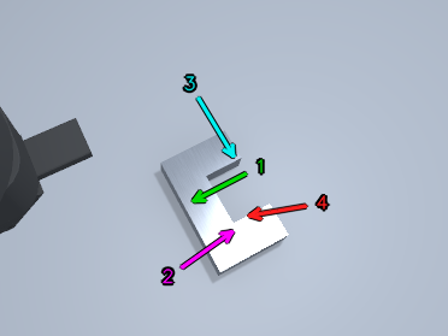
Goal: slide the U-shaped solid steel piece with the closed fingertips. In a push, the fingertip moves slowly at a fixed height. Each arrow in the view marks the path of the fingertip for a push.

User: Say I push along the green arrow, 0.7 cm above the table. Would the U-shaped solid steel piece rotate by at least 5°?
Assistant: Yes
